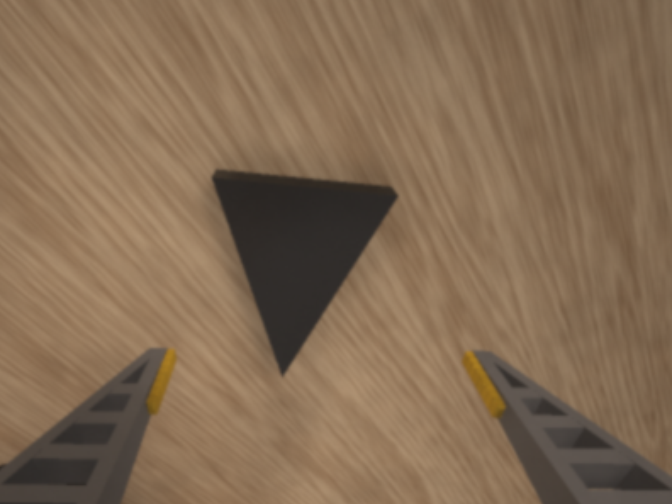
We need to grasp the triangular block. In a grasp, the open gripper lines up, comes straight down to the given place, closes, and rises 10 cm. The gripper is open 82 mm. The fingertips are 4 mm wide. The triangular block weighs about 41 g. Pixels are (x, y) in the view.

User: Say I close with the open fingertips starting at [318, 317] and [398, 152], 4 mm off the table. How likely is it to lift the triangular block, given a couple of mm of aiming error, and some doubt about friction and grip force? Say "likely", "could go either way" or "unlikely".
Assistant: could go either way
